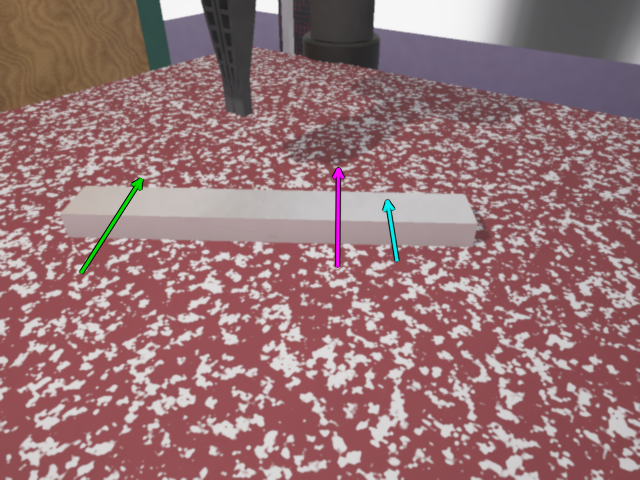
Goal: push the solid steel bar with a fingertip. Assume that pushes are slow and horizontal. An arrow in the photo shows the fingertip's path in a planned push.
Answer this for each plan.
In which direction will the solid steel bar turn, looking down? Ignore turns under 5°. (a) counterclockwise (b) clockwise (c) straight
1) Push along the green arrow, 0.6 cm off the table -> b
